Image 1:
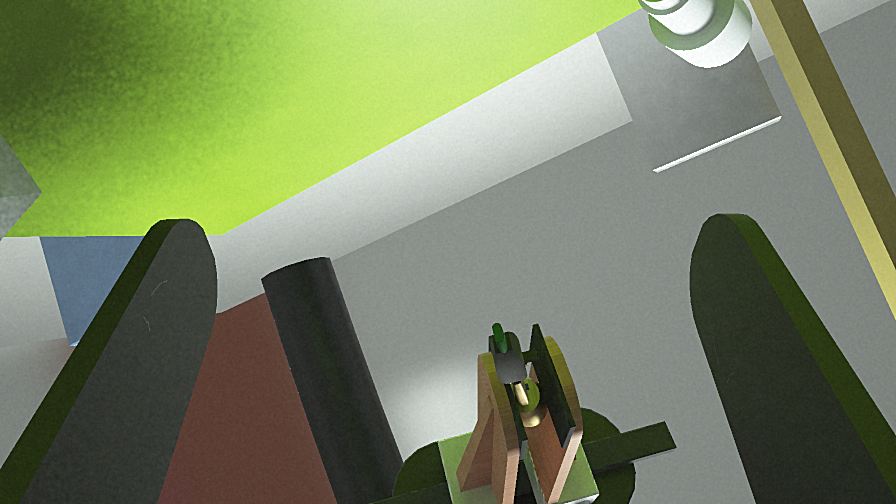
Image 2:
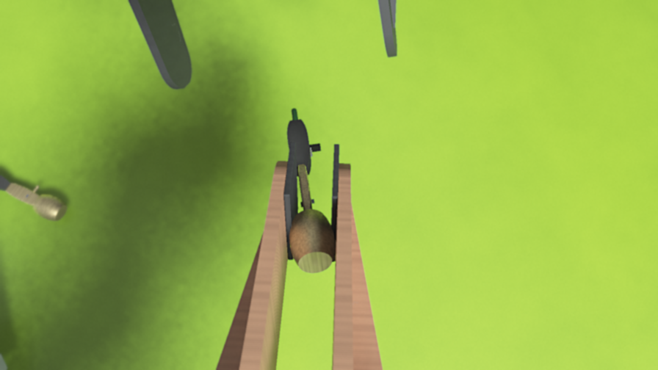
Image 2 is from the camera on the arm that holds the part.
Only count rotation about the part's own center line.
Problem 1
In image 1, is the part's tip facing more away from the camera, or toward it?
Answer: Toward
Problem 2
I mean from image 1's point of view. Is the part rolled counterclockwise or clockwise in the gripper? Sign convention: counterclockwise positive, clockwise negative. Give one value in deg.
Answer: -5
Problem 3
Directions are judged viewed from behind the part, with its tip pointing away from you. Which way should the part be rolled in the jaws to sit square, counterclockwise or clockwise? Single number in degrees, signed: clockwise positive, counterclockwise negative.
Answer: 5
